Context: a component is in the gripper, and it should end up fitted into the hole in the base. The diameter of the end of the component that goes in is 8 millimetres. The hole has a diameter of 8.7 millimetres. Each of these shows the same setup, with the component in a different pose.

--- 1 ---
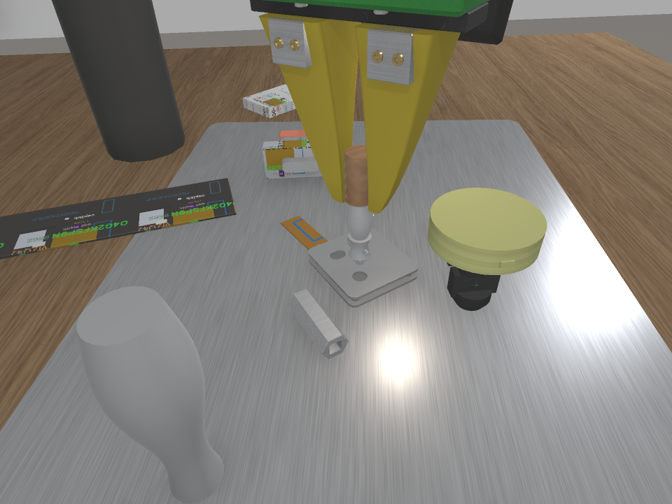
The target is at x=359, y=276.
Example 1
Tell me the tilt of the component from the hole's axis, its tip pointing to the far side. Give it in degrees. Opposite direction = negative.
0.0

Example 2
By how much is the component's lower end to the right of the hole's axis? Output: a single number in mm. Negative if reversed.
0

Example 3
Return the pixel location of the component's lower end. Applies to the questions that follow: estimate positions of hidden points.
x=359, y=262

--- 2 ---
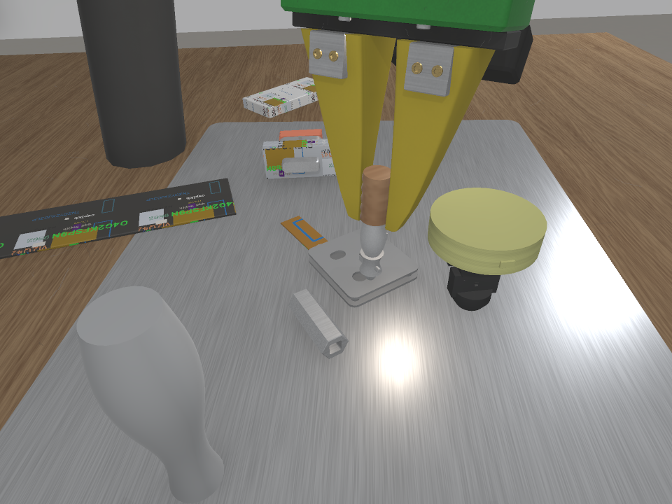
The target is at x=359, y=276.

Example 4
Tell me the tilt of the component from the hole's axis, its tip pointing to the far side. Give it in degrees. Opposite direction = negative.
+1.3

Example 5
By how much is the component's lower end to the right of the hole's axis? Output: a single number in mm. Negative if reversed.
+6

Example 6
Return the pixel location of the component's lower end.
x=370, y=277

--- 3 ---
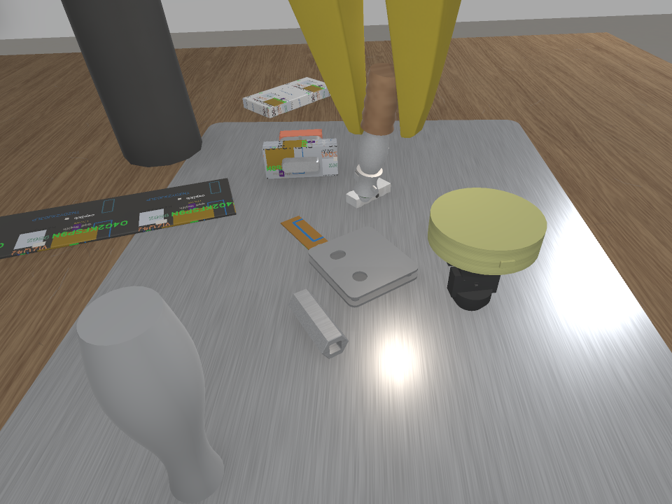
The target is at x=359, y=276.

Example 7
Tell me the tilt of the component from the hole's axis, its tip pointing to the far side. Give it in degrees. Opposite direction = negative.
+6.3

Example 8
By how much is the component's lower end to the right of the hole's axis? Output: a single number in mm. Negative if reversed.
+2

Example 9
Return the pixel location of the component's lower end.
x=364, y=199

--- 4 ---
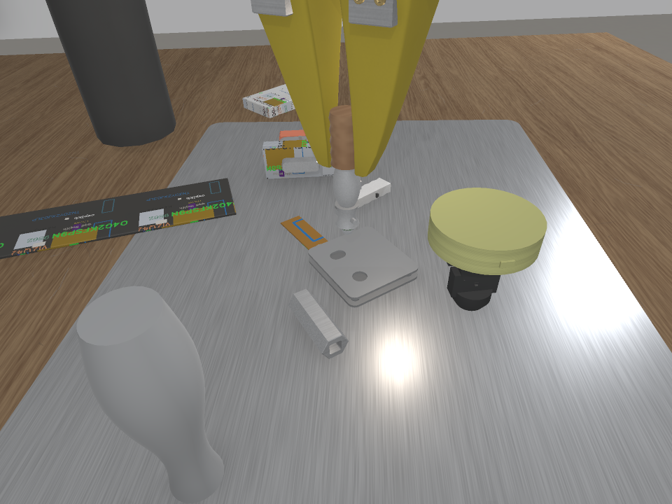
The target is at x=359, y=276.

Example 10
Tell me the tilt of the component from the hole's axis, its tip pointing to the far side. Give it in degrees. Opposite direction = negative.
0.0

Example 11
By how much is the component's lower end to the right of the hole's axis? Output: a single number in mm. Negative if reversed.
-6

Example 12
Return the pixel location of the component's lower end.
x=347, y=232

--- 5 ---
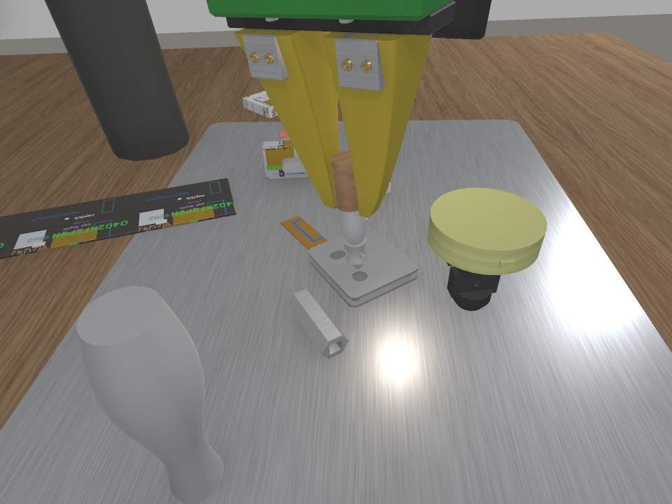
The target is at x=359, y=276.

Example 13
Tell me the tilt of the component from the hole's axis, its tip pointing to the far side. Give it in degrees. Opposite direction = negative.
+0.3

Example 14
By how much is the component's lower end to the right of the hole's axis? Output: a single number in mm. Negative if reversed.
-1

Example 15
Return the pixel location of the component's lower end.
x=358, y=265

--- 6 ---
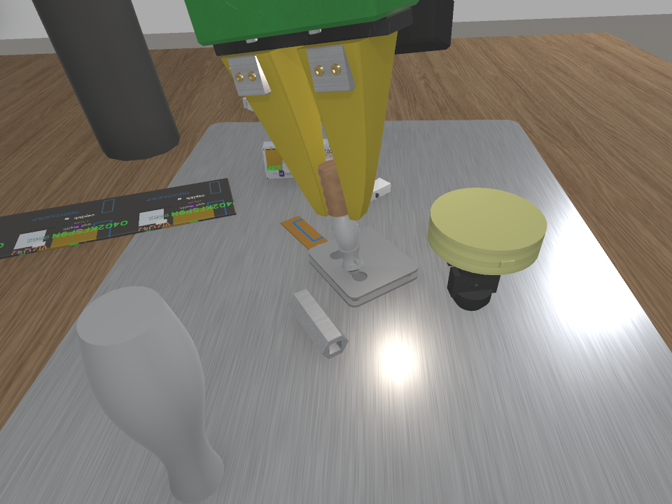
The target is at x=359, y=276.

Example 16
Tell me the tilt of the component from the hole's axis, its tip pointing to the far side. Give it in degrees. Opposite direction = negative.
-5.9

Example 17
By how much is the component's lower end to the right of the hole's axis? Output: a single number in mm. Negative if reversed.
-3

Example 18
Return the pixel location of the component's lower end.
x=354, y=272

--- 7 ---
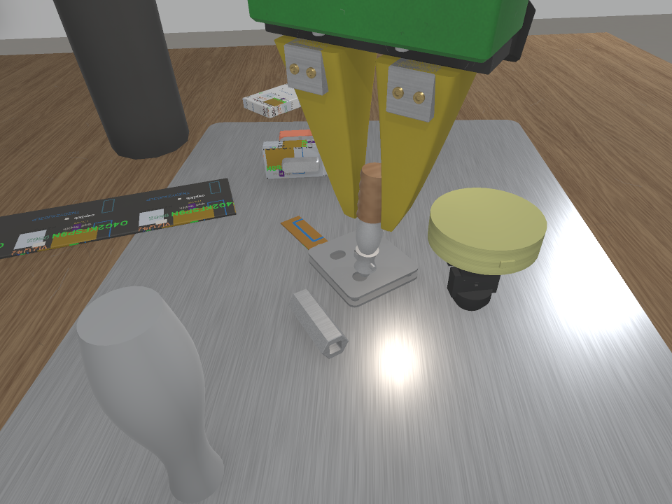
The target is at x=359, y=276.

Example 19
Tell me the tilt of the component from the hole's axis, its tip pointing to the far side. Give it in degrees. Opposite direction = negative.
+1.8

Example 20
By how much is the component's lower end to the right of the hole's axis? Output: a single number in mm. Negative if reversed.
+3

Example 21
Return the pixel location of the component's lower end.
x=364, y=274

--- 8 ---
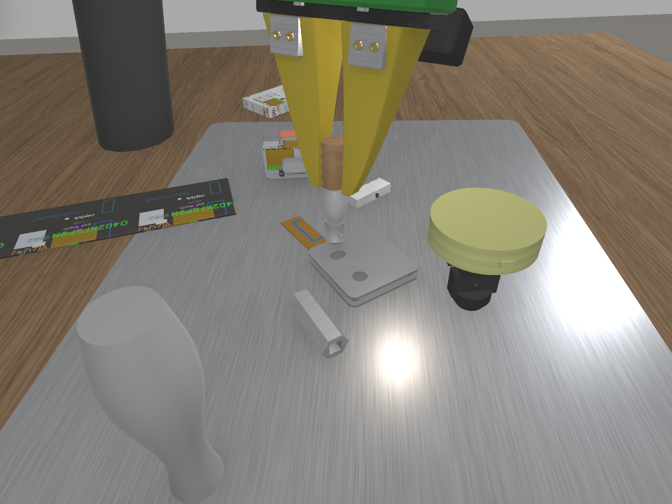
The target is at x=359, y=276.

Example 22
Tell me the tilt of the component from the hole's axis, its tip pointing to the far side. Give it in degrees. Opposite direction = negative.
-4.4

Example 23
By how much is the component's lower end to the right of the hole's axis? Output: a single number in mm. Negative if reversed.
-14

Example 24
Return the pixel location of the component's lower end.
x=335, y=245
